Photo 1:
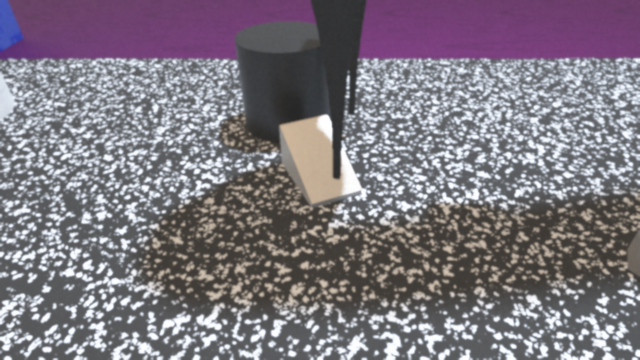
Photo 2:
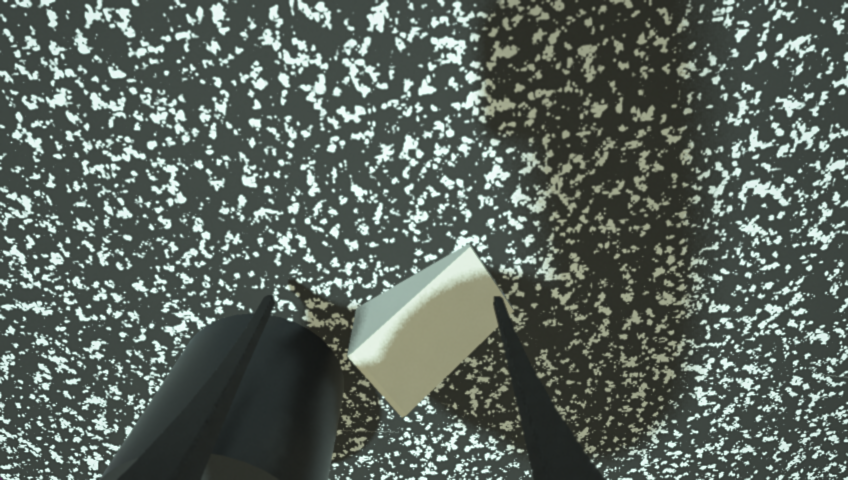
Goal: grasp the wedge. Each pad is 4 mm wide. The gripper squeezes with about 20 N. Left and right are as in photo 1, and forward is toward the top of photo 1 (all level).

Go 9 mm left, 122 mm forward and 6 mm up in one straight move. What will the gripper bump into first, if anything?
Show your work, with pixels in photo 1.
Path of the gripper's tip: (345, 142) to (328, 61)
Height above the table: 16 mm to 22 mm
After 27 mm, a finger hits the wedge at (330, 149).
Answer: The wedge
